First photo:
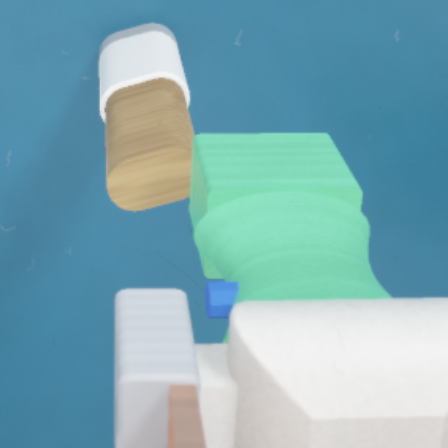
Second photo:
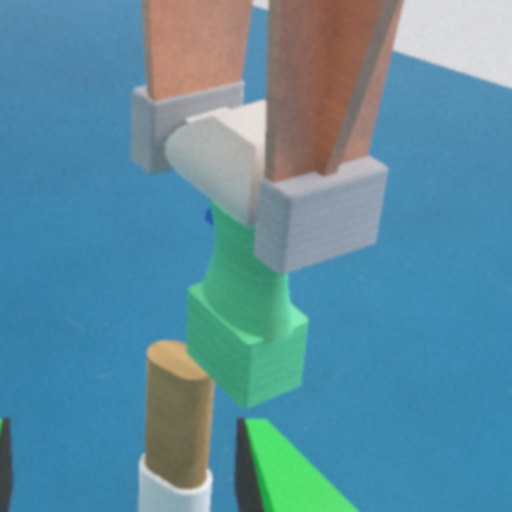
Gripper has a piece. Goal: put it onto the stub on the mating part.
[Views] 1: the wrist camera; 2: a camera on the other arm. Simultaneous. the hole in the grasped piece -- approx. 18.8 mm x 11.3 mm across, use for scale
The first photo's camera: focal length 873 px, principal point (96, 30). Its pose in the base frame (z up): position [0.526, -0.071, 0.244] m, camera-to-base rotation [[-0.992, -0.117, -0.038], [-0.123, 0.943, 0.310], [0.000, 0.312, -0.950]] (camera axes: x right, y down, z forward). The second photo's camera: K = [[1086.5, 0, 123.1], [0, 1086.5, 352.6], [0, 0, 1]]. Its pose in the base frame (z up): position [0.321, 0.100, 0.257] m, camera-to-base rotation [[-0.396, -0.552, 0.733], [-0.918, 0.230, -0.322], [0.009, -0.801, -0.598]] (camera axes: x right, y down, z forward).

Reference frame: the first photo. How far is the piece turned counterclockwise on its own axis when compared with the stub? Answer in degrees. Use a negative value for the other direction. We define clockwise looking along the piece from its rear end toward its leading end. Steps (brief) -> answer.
Across its leading end, its midline runs from (190, 174) to (325, 173)
Matched to the stub, that would run from (192, 192) to (324, 155)
So it's rolled about 17° clockwise
Final answer: -17
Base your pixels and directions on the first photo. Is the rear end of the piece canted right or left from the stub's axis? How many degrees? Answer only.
1° right
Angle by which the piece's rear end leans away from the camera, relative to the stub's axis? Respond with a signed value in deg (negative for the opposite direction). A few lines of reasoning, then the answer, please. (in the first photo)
Leading end at (258, 174)
50 mm back along its center line: (341, 382)
If it were straight, that would be at (331, 368)
The difference has a component of 16.2 px farther from the camera
At about 6.77 px/mm, that's 16.2 / 6.77 = 2.4 mm
Its rear end leans asin(2.4 / 50) = 3° that way, so its leading end points closer to the camera
Final answer: 3
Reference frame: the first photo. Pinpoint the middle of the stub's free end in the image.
(155, 180)
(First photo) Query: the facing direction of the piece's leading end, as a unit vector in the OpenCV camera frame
[-0.03, -0.35, 0.94]
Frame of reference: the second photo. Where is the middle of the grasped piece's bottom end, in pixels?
(242, 368)
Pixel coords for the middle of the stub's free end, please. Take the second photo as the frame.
(181, 359)
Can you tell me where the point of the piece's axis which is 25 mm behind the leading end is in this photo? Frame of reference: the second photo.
(248, 278)
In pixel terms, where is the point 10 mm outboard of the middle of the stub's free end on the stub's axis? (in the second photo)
(182, 325)
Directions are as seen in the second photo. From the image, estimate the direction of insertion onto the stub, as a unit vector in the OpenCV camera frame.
[-0.01, 0.80, 0.60]
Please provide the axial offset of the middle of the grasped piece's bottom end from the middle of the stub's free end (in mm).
7.0
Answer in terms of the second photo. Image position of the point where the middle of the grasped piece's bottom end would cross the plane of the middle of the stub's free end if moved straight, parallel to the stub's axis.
(239, 392)
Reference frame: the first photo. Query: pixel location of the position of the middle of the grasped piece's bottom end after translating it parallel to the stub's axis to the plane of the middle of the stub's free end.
(251, 156)
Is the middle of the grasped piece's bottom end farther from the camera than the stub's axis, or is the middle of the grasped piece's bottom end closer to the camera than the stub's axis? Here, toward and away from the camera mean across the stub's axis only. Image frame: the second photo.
closer
